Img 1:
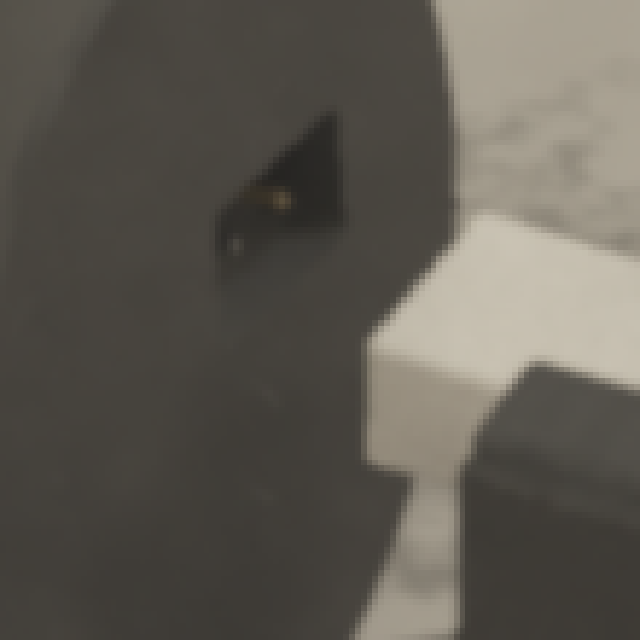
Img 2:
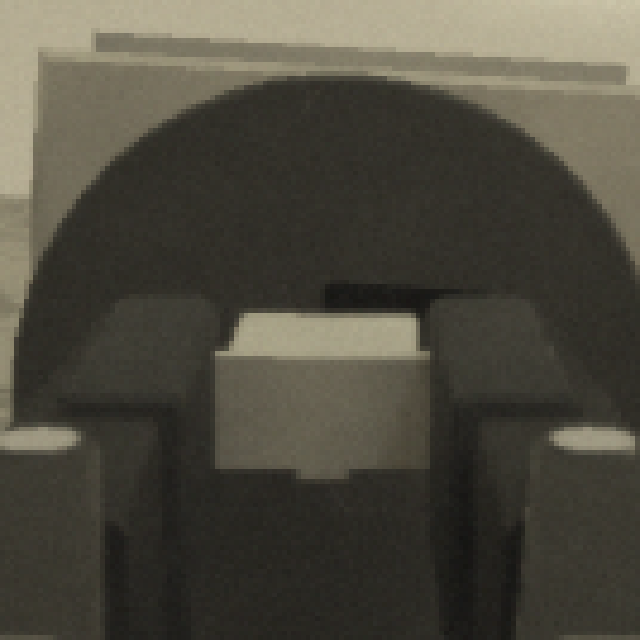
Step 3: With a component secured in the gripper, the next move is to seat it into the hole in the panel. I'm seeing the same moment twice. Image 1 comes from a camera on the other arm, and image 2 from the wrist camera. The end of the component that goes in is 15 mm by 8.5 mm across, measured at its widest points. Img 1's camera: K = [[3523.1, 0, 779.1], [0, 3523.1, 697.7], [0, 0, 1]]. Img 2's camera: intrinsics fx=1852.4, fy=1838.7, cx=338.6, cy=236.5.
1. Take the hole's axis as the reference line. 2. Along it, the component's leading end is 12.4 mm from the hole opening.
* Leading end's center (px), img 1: (423, 334)
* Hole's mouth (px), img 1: (282, 226)
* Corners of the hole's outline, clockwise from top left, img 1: (213, 216), (338, 102), (346, 235), (225, 355)
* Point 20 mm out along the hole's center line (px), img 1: (593, 292)
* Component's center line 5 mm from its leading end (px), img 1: (503, 360)
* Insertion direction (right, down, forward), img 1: [-0.93, -0.23, 0.28]
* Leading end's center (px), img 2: (328, 361)
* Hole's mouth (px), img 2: (405, 335)
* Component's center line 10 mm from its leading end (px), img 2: (324, 395)
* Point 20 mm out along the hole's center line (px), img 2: (410, 371)
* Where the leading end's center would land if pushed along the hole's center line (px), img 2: (330, 340)
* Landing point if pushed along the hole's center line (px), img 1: (228, 291)
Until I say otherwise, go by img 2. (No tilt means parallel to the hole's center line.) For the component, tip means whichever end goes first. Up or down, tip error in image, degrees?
Up 6°
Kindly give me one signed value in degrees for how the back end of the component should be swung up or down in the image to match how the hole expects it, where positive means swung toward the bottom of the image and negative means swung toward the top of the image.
-6°
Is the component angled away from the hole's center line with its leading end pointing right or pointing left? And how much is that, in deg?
Right, 1°
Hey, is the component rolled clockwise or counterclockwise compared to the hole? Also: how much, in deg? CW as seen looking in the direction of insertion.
Counterclockwise, 4°
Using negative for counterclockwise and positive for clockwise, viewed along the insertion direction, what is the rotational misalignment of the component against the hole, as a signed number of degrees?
-4°
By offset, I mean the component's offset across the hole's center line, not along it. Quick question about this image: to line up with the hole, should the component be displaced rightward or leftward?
It should be displaced rightward.
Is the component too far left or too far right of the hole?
left
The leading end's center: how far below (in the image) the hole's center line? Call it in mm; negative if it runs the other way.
0
